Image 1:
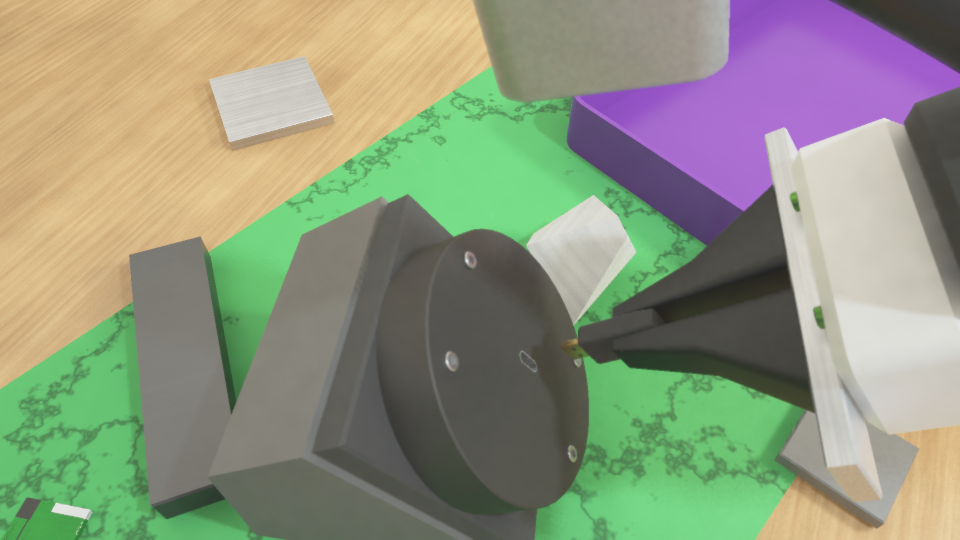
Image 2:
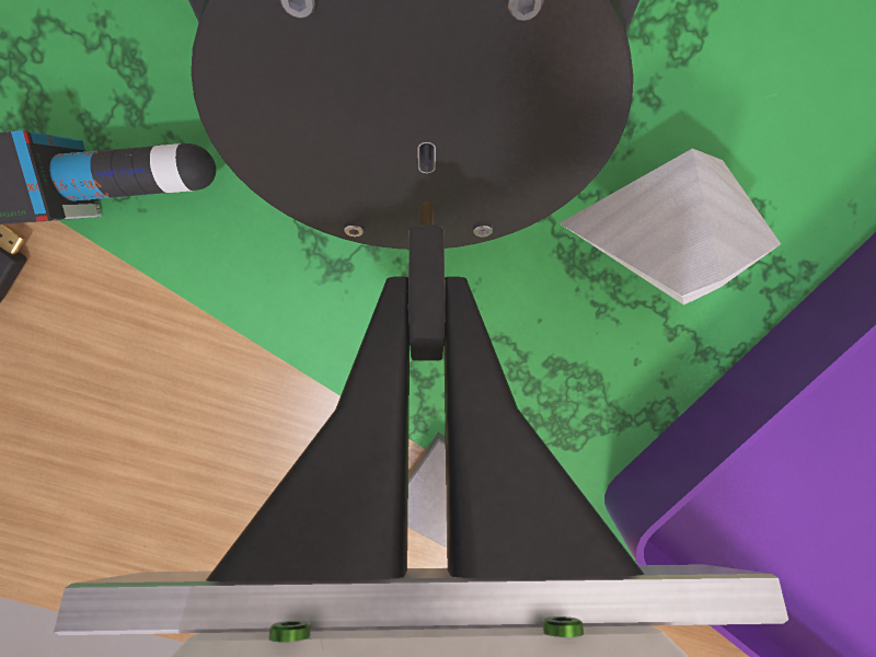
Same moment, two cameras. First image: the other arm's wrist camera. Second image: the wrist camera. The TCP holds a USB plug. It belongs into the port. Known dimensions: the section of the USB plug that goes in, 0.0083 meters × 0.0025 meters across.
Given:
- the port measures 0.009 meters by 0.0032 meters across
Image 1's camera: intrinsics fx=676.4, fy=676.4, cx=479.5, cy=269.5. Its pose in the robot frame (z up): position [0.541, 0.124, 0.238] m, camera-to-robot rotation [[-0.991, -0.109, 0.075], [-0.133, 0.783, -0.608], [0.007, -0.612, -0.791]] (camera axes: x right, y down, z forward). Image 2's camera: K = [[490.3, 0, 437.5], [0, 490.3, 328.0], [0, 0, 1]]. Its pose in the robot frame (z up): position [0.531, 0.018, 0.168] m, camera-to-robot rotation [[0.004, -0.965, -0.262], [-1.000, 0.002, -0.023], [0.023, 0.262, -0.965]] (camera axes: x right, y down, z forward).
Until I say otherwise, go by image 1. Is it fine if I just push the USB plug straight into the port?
Yes. It's lined up and straight, so push it straight in.
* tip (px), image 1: (567, 351)
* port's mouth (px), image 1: (528, 361)
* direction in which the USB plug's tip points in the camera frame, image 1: [-0.79, 0.28, 0.54]
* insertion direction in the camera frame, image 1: [-0.79, 0.28, 0.54]
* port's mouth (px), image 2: (426, 158)
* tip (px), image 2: (426, 212)
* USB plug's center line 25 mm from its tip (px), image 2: (426, 326)
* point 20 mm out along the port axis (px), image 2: (427, 238)
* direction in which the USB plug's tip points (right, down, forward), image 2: [-0.01, -0.93, 0.38]
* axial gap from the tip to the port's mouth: 14.2 mm
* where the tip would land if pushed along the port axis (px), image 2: (426, 157)
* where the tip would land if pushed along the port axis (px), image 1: (527, 361)
